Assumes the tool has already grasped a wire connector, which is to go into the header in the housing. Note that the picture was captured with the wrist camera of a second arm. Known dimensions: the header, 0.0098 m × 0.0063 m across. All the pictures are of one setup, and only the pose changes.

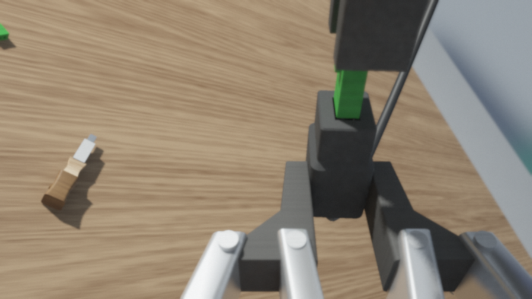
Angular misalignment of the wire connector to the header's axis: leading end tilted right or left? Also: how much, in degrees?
0.0 degrees
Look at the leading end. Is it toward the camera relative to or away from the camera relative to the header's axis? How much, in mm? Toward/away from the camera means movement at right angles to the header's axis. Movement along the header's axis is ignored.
0 mm
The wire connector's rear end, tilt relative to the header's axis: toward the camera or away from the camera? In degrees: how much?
0.0 degrees
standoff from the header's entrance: 0 mm

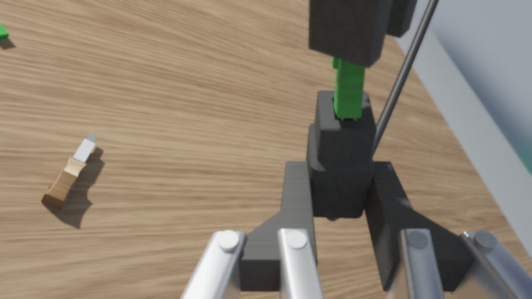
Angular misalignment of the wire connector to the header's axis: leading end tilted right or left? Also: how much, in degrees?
right, 4.6 degrees
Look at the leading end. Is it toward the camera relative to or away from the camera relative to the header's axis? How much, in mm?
toward, 4 mm
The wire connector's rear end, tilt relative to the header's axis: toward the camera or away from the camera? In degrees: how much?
away, 19.2 degrees
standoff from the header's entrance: 2 mm

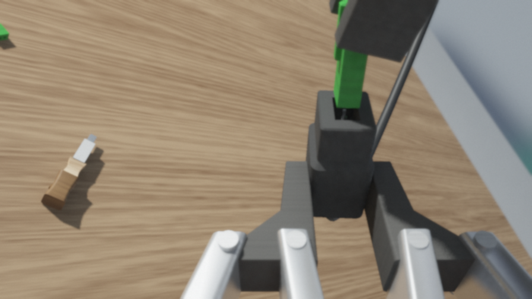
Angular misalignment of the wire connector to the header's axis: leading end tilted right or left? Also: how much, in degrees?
right, 1.1 degrees
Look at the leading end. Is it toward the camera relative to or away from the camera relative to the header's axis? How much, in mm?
away, 2 mm
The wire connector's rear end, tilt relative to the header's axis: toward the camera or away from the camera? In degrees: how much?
away, 7.1 degrees
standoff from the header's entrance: 2 mm

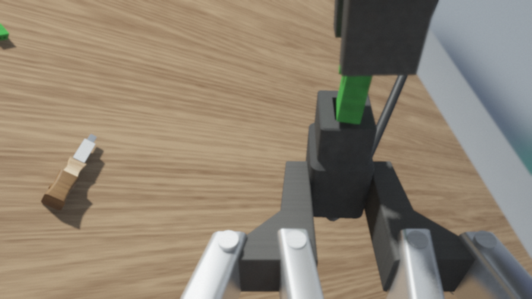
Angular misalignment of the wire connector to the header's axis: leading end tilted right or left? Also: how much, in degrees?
left, 3.2 degrees
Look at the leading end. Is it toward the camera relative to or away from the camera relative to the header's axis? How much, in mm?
toward, 3 mm
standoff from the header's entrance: 1 mm

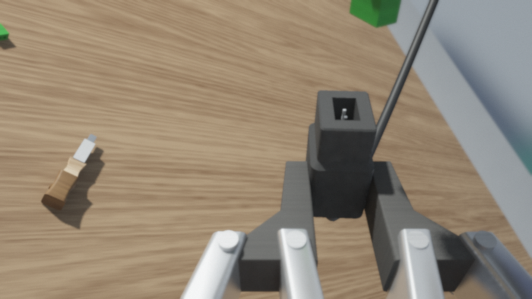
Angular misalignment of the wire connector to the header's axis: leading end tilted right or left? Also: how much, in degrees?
right, 0.3 degrees
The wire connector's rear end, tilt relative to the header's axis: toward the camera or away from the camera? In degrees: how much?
away, 1.7 degrees
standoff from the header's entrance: 24 mm

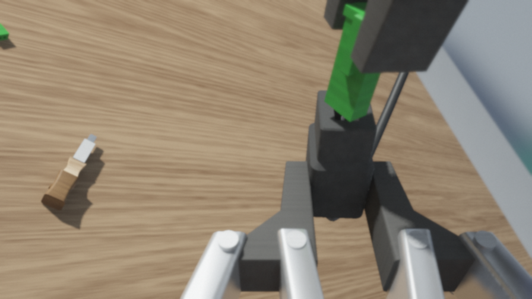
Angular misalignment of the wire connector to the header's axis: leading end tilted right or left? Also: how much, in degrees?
left, 6.5 degrees
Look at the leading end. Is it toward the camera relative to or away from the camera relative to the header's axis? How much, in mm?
toward, 5 mm
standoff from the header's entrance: 3 mm

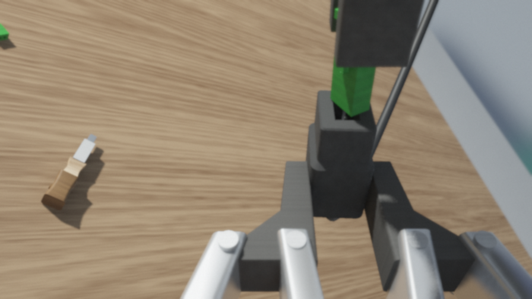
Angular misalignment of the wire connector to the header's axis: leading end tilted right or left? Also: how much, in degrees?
right, 1.9 degrees
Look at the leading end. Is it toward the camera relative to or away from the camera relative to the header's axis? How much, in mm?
away, 1 mm
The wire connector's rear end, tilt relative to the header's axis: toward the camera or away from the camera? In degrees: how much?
toward, 0.9 degrees
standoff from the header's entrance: 0 mm

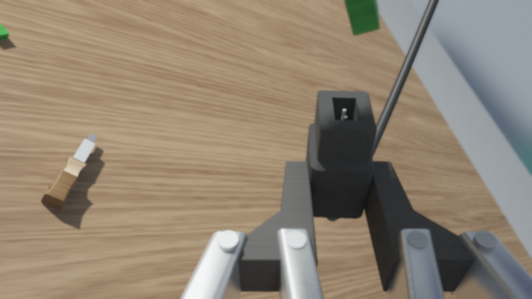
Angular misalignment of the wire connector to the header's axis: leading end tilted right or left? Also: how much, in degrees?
right, 20.7 degrees
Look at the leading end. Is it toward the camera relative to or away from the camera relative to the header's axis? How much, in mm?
0 mm
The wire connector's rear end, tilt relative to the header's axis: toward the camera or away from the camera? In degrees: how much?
toward, 5.6 degrees
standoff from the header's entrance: 23 mm
